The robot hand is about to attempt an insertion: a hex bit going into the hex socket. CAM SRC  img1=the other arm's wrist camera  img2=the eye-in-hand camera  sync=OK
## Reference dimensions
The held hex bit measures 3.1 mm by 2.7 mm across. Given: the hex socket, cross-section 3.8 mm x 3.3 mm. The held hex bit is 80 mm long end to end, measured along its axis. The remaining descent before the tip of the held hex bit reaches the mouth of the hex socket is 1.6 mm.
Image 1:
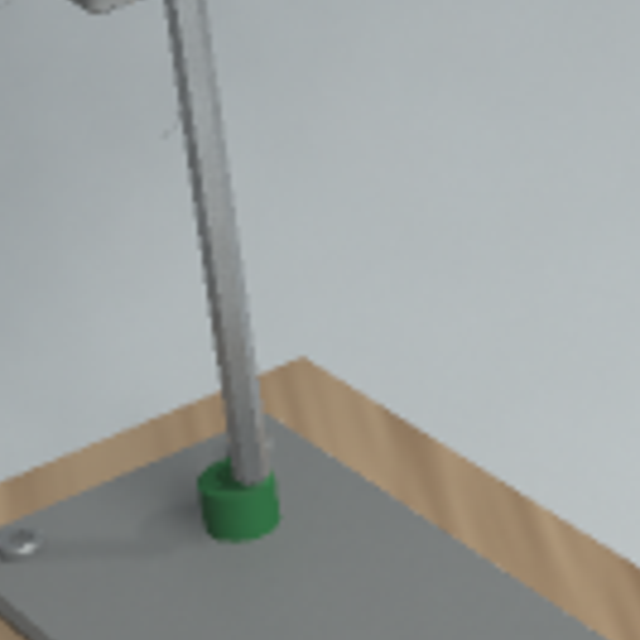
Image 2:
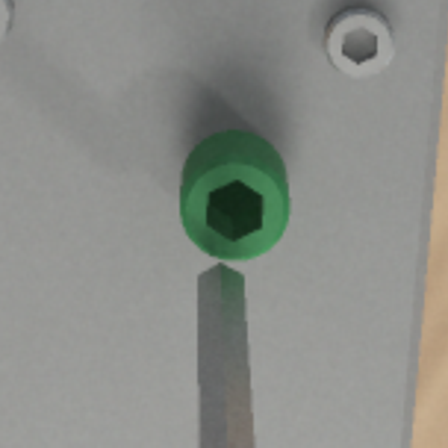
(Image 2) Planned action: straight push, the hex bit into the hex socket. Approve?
No. Roll the hex bit 5° clockwise, as seen from its rear end. Move the hex bit 0.1 cm right and 0.4 cm to the near side. Then slide it straight in.
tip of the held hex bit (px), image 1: (253, 477)
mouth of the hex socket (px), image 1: (235, 473)
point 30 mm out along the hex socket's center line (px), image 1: (187, 149)
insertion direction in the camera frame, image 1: [0.10, 0.88, 0.47]
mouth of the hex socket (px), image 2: (235, 210)
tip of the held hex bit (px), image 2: (220, 286)
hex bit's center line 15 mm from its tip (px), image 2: (224, 402)
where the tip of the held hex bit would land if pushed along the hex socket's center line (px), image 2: (220, 275)
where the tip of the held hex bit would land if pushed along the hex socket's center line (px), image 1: (255, 494)
